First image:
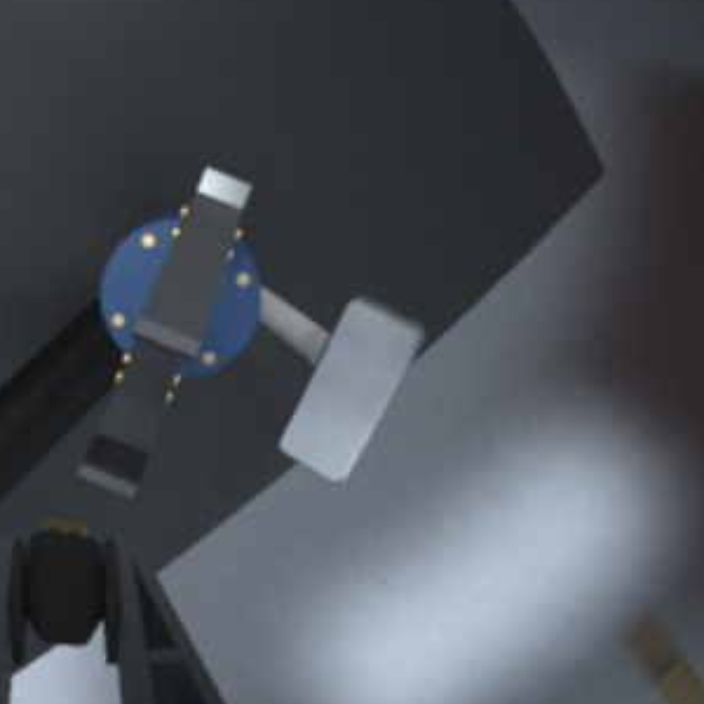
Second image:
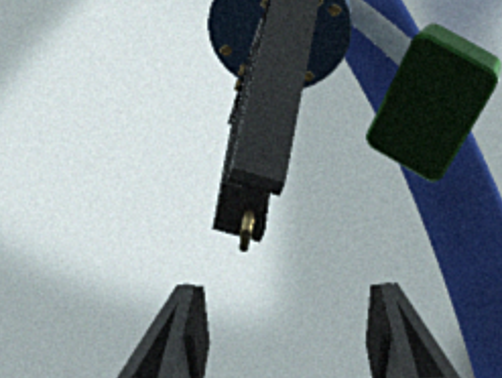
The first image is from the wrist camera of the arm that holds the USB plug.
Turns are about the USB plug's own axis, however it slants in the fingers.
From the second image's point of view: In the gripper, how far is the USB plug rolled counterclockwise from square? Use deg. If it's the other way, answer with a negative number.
10
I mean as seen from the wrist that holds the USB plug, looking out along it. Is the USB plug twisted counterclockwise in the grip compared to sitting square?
No
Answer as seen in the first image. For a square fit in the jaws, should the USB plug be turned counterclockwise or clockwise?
Counterclockwise
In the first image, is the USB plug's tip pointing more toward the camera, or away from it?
Away
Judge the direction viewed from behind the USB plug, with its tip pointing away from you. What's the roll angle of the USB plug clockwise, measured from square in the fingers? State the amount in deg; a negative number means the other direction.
10
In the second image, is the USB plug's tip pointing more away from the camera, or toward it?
Toward
